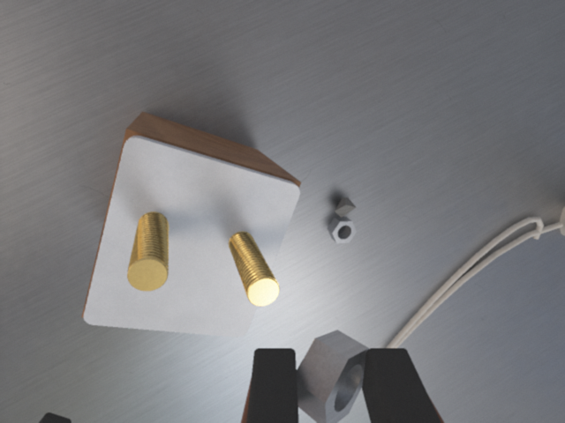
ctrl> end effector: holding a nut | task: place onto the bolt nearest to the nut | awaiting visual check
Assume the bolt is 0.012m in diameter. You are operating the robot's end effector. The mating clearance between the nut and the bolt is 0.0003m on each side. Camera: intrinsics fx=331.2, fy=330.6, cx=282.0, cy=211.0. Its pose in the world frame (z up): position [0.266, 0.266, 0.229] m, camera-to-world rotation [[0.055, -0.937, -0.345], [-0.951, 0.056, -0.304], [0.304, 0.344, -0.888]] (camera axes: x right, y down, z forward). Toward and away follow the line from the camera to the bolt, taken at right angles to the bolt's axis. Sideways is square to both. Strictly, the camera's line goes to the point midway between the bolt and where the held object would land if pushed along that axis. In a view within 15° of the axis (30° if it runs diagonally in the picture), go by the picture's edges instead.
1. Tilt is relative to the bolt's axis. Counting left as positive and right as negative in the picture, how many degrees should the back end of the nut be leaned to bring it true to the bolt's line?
27°
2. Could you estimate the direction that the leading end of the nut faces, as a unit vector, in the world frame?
[-0.01, 0.49, -0.87]
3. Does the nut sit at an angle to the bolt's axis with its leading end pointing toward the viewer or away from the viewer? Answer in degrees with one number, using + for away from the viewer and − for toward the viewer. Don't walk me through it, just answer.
-12
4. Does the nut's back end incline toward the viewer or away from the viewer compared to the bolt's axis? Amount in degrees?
away, 12 degrees
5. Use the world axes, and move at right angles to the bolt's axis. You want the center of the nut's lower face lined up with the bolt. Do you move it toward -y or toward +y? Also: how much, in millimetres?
+y, 7 mm
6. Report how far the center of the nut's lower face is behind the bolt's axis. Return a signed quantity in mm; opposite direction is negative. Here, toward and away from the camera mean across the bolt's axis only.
6
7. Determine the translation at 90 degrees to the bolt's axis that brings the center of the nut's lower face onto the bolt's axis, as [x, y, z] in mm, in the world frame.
[3.6, 6.8, 0.0]
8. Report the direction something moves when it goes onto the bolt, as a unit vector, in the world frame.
[0.00, 0.00, -1.00]
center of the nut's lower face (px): (316, 365)
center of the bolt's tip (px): (263, 292)
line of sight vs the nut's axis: 67 degrees
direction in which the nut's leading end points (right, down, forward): [-0.73, -0.26, 0.63]
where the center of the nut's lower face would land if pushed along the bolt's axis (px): (281, 298)
